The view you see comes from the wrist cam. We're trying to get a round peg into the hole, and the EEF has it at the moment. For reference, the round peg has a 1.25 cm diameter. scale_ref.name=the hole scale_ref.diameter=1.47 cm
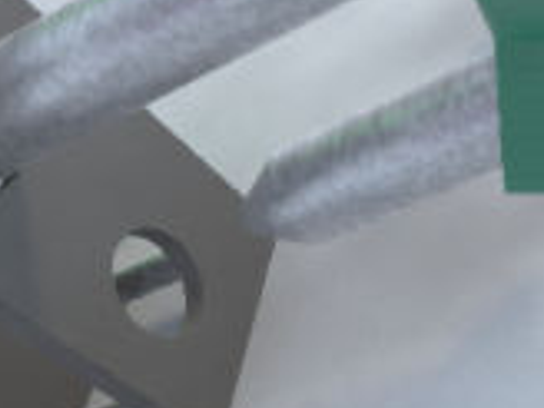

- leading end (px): (252, 218)
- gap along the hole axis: 16.7 mm
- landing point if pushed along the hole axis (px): (149, 263)
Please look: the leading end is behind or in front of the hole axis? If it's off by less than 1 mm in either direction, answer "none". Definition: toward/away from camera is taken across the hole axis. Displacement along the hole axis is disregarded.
none
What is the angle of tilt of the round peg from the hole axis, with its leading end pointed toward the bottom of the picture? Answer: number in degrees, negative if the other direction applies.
0
